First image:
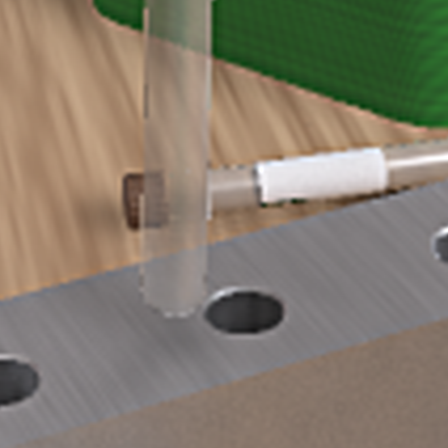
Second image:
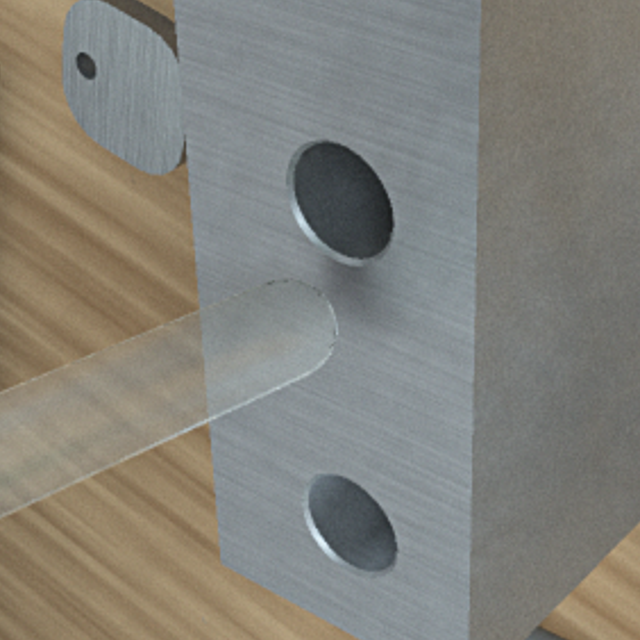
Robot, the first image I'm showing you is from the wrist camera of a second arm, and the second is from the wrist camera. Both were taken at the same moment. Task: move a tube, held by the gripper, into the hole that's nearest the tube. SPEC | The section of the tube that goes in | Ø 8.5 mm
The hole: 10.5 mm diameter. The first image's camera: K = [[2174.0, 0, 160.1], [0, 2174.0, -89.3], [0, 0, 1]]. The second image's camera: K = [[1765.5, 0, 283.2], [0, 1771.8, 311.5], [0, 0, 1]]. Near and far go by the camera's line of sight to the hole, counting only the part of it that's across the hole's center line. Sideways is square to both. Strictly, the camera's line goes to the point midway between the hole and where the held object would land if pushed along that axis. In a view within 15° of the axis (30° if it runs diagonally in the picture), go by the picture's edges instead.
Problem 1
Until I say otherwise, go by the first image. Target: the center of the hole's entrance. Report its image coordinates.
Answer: (244, 310)
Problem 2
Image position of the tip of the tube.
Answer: (173, 314)
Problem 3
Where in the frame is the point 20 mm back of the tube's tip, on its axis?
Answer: (176, 169)
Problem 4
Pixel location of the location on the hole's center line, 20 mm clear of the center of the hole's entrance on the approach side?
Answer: (240, 177)
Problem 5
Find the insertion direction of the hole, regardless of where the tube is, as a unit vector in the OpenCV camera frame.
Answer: [0.04, 0.92, 0.39]
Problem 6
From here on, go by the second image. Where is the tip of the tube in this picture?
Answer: (321, 313)
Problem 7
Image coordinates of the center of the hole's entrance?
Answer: (339, 203)
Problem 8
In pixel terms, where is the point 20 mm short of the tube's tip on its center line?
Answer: (137, 394)
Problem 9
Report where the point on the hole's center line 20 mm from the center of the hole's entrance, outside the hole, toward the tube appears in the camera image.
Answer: (173, 313)
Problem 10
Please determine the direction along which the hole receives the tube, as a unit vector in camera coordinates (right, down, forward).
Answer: [0.64, -0.45, 0.62]
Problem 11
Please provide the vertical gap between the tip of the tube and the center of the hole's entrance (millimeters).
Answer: 2
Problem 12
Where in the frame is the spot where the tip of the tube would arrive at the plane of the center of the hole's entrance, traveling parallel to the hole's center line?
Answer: (336, 302)
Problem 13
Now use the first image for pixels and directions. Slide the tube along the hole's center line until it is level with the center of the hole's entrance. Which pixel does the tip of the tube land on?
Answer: (174, 327)
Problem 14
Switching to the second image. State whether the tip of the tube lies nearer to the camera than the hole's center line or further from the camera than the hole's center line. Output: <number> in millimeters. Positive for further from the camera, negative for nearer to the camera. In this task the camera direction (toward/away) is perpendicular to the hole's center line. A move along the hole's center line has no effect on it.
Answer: 7
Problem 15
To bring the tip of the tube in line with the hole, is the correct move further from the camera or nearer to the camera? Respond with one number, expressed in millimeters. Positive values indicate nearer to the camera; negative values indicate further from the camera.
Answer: 7
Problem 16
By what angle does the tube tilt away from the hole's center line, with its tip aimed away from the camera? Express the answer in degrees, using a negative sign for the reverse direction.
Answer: -1
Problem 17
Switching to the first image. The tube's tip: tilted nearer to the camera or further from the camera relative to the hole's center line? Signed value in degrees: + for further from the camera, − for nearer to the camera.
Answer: -9
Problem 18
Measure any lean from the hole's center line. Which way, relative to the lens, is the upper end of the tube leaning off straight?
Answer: Away from the lens
